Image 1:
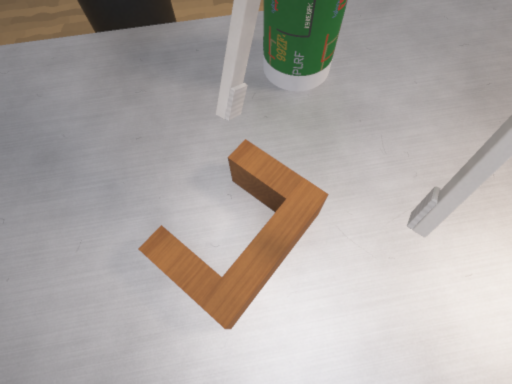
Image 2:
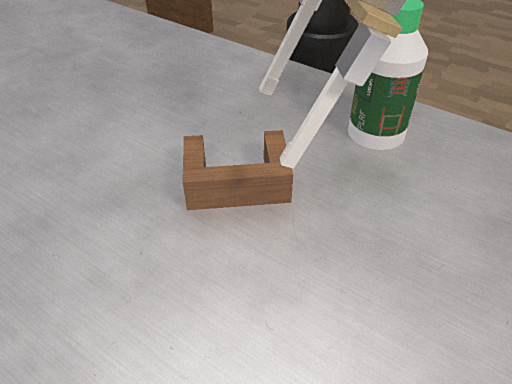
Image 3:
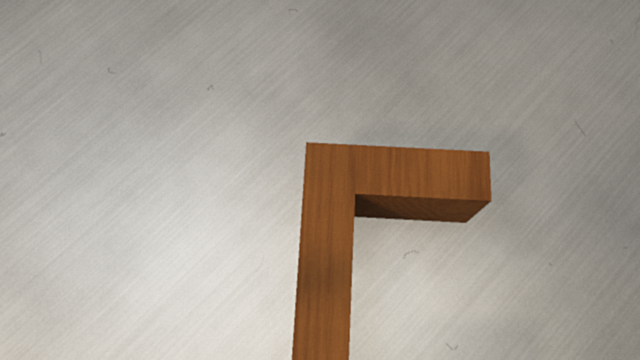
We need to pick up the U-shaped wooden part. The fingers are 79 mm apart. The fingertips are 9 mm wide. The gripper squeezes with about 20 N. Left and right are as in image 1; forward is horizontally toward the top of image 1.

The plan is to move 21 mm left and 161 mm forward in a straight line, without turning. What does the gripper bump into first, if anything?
The bottle
